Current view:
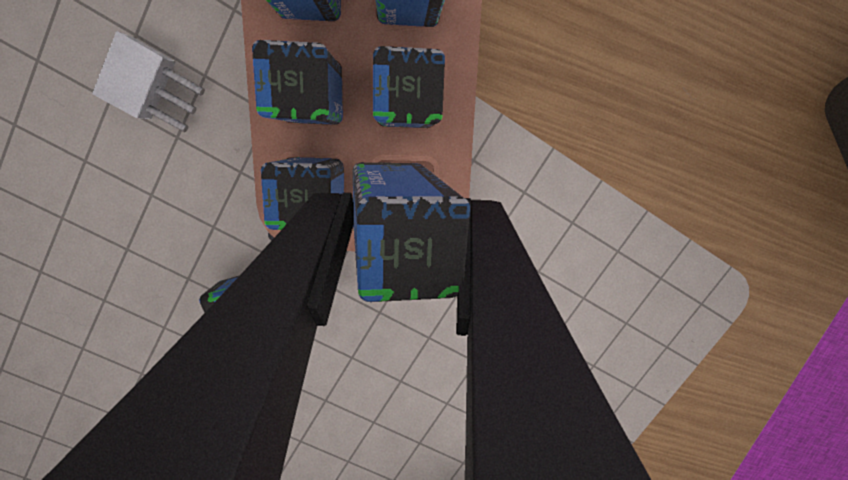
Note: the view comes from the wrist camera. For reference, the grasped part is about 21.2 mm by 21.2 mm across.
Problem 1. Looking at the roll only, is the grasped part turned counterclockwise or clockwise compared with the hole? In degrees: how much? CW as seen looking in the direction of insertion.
0°

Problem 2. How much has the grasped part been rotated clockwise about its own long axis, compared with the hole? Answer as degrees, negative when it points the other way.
0

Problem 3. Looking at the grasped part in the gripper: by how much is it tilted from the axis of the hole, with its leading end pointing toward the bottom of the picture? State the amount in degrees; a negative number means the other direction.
-5

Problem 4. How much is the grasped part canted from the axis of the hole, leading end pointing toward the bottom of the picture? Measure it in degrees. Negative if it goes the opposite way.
-5

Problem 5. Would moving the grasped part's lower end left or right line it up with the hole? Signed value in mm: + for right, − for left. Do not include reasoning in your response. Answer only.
5.2

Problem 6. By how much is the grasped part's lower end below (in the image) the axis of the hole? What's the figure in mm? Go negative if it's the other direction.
-1.9

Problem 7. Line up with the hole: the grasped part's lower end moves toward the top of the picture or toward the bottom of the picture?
down

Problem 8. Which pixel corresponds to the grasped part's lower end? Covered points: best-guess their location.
(389, 198)

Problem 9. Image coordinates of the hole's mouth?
(404, 189)

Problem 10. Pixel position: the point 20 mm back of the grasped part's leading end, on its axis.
(397, 216)

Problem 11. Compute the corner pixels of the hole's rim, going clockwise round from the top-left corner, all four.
(375, 159), (434, 161), (432, 218), (375, 217)

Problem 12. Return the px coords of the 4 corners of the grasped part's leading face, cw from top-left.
(354, 163), (423, 165), (420, 229), (355, 230)

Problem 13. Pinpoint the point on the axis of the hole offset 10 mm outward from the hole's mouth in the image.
(405, 193)

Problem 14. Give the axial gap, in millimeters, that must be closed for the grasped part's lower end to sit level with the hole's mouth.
Can't tell exactly when looking along the axis: roughly 25 to 41 mm. A look from the side would settle it.

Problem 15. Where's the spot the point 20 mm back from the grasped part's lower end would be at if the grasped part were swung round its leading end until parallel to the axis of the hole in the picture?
(387, 210)

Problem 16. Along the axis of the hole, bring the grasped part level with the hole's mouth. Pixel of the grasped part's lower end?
(391, 185)
